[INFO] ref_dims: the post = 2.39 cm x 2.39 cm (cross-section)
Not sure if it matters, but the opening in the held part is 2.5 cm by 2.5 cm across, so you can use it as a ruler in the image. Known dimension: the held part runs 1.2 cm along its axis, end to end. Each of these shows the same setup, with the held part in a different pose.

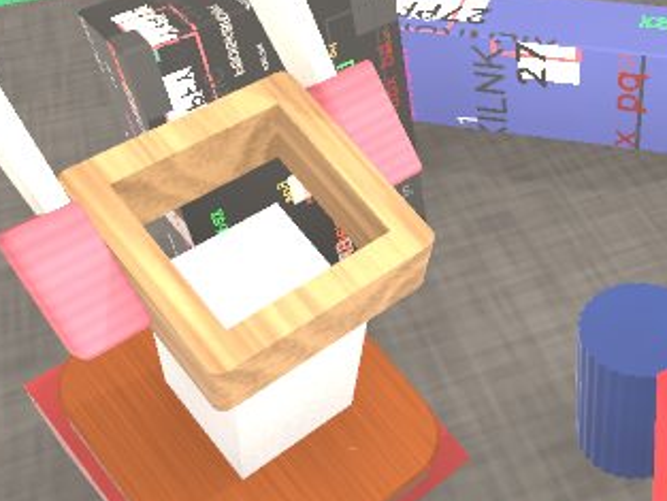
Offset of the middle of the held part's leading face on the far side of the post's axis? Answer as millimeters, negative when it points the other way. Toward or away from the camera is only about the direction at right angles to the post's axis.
0
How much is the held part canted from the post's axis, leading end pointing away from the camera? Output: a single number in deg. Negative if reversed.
0
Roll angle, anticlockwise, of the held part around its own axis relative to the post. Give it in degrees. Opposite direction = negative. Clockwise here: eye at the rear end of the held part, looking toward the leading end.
0
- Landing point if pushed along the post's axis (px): (257, 294)

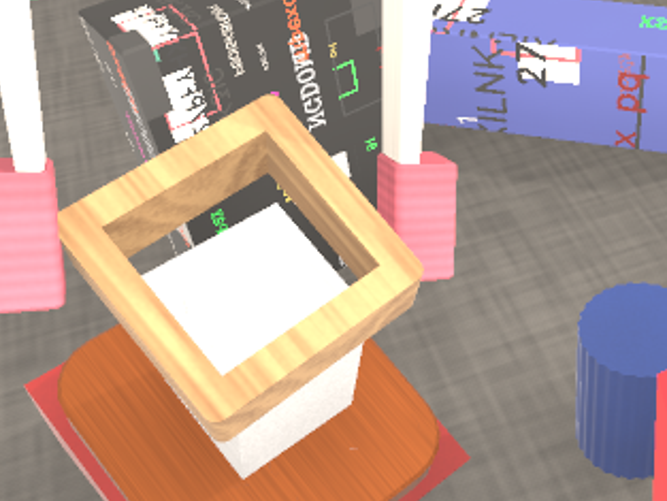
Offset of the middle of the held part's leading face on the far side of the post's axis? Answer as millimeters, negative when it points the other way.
-2
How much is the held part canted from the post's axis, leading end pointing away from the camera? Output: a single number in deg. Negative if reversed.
8
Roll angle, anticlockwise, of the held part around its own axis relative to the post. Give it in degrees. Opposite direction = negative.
1
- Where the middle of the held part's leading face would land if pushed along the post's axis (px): (250, 303)

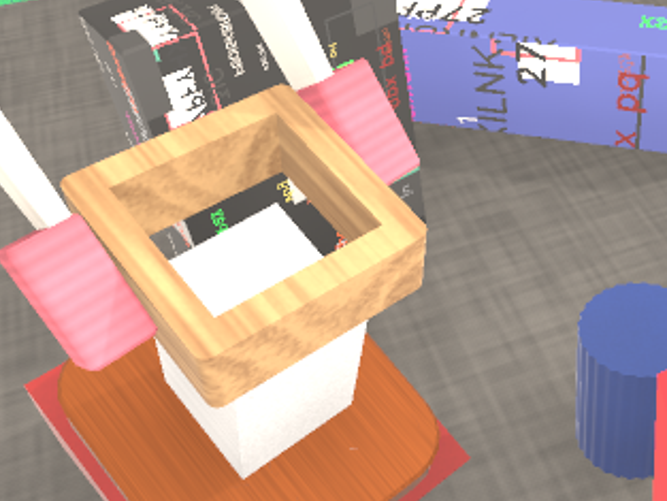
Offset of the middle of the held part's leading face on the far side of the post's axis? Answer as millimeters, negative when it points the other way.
0
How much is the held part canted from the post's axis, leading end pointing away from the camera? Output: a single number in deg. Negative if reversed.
-7
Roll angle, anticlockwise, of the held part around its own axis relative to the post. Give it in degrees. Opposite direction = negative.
-2
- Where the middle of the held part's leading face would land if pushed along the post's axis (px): (257, 294)

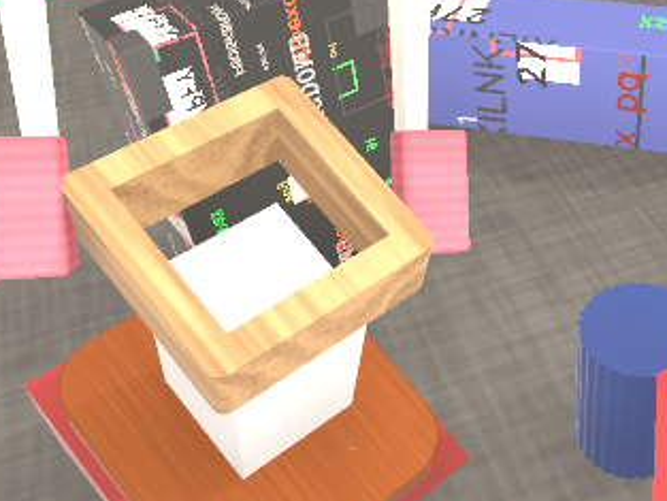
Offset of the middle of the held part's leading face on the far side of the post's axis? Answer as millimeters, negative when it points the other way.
0
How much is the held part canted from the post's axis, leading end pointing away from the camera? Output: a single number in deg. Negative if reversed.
0
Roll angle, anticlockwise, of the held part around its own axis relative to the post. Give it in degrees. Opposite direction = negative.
0
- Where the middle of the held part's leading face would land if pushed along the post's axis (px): (257, 294)

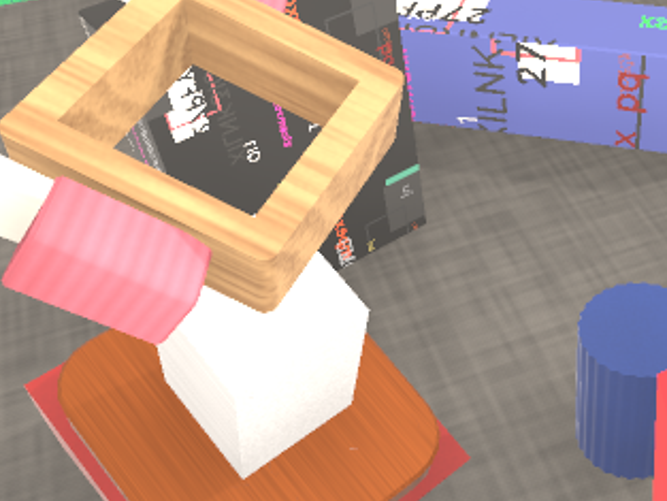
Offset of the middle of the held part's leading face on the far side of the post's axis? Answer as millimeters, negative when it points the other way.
7
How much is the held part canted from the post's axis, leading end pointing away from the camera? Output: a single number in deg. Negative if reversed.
-2
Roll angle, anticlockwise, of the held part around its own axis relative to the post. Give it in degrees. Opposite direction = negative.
24
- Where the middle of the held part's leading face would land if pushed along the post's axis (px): (230, 253)

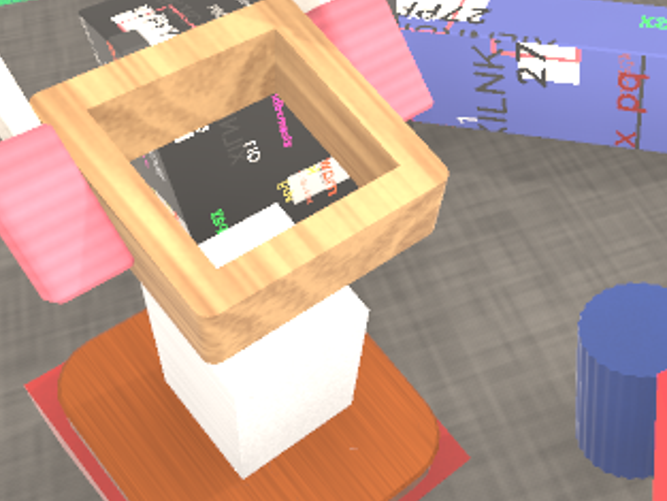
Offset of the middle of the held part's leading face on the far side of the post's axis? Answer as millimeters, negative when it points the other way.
0
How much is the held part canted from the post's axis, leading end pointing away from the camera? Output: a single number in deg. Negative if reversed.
0
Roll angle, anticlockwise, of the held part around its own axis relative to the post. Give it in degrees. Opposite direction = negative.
0
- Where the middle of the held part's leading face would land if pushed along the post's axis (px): (254, 293)

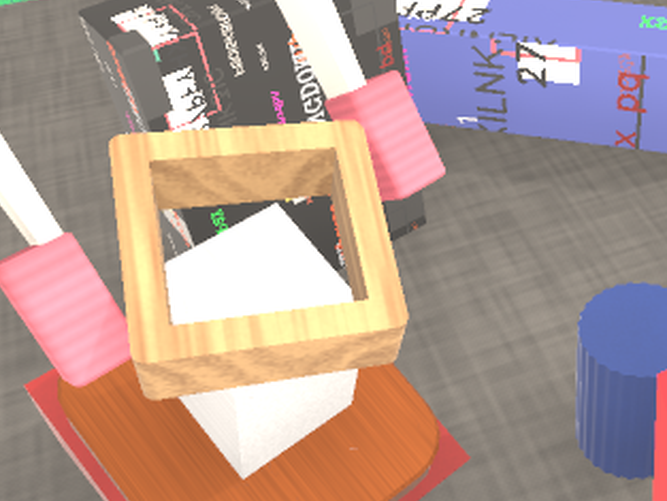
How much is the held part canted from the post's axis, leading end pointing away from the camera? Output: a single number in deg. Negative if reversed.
0
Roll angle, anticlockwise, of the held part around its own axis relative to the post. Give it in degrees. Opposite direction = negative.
-27
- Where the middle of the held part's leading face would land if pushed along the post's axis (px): (259, 294)

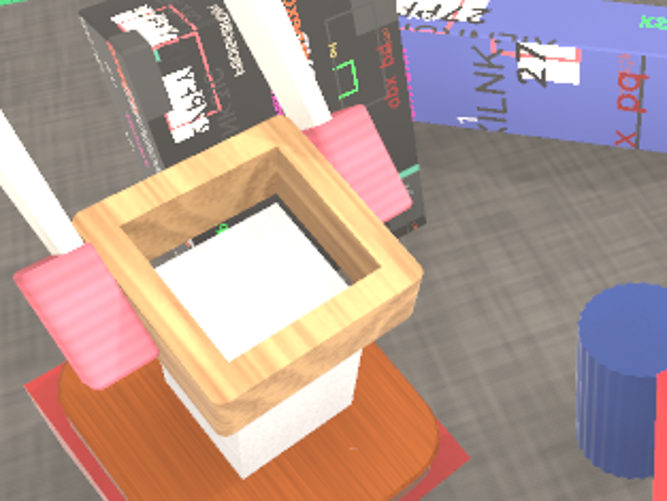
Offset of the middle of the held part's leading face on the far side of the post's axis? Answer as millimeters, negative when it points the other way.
0
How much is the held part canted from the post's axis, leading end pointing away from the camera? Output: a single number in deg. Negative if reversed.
0
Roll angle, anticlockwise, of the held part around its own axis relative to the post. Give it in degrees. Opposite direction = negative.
0
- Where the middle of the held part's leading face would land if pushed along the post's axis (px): (255, 293)
